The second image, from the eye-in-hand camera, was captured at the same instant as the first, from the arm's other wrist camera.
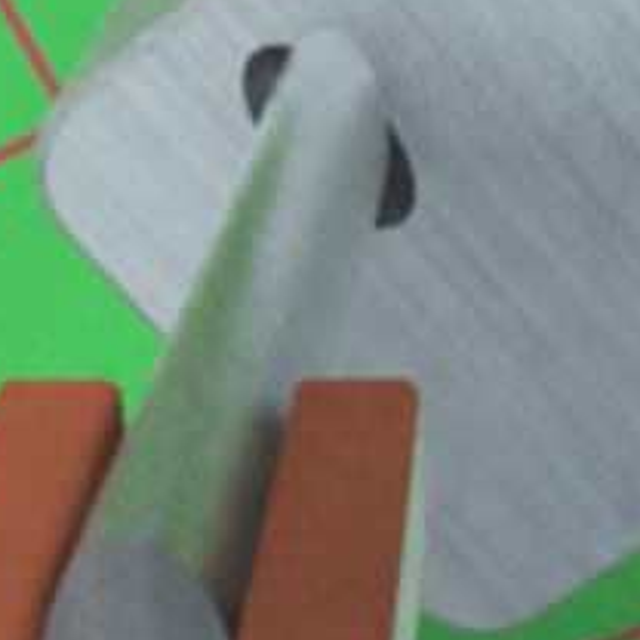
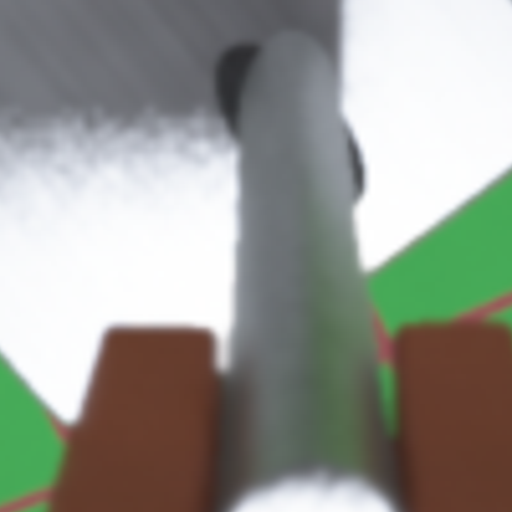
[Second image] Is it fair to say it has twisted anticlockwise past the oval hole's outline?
No
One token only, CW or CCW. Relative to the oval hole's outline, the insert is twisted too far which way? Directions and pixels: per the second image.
CW
